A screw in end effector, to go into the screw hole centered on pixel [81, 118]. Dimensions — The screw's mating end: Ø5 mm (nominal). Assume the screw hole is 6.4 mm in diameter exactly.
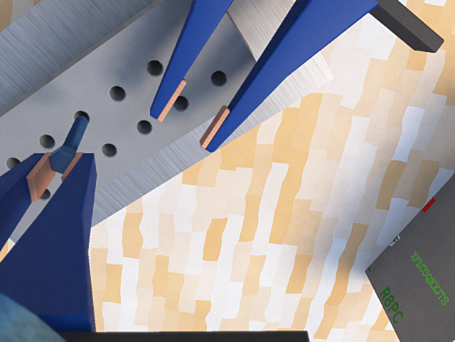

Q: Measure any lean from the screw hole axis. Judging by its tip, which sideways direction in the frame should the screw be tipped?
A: Right
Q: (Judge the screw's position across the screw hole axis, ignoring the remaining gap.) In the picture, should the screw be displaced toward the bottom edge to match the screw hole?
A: Yes
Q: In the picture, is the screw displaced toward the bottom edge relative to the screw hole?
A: No
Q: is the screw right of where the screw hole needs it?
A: yes
